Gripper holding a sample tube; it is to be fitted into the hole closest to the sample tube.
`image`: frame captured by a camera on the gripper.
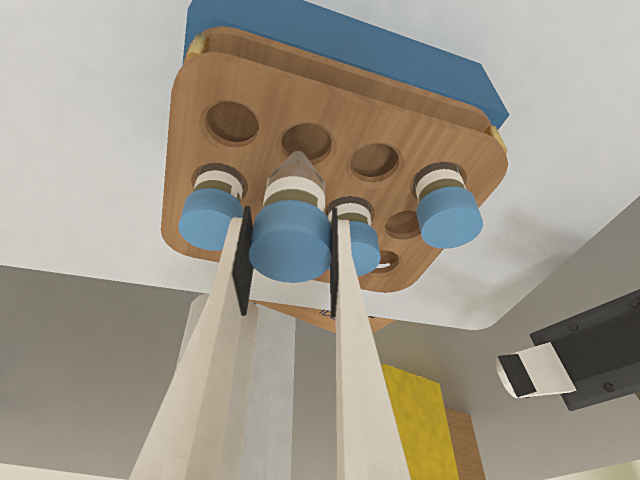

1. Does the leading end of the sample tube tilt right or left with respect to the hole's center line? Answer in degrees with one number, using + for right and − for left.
1

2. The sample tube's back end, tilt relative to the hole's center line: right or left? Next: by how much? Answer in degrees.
left, 1 degree

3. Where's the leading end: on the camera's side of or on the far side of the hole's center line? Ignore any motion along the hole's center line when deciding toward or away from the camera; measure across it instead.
camera's side

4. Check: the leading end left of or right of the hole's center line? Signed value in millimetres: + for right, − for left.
-3

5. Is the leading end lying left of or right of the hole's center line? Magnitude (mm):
left, 3 mm

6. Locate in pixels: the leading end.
(298, 156)

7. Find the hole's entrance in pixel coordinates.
(306, 148)

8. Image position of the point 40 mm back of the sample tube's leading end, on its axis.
(291, 242)

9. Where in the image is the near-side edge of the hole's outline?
(307, 126)

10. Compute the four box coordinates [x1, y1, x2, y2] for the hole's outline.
[280, 126, 332, 168]

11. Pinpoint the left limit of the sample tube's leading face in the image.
(291, 156)

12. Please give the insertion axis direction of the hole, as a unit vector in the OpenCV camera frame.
[-0.01, -0.75, 0.66]

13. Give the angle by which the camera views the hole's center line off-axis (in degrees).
36 degrees

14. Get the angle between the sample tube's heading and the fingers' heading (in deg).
0 degrees

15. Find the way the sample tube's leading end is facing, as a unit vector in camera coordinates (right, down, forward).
[0.01, -0.74, 0.67]

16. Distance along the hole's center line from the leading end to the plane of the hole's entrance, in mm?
14 mm

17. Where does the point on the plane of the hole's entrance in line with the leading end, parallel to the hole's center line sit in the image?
(299, 133)
